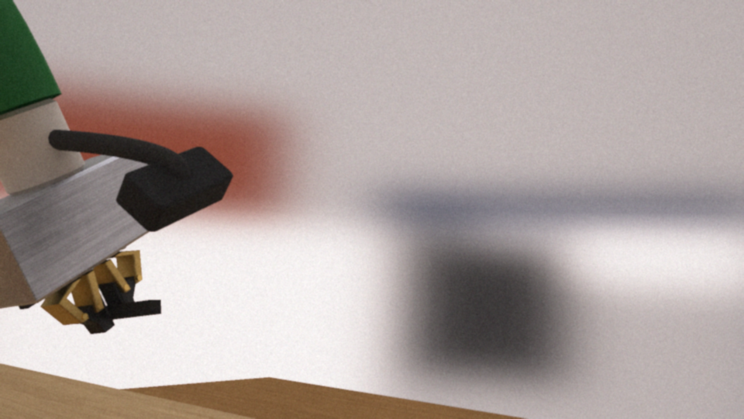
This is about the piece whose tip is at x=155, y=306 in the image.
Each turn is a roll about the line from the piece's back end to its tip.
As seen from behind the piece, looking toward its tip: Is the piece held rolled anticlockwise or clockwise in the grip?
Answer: Anticlockwise
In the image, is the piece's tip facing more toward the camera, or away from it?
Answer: Toward
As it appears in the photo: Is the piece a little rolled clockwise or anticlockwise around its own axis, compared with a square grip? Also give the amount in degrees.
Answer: Clockwise, 30°
